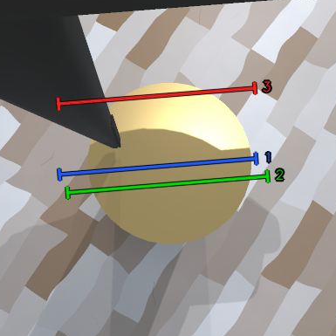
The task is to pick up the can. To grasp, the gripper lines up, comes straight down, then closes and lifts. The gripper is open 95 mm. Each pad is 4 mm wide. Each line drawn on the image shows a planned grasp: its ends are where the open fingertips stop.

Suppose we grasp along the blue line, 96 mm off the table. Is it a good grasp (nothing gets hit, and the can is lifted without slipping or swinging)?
Yes.
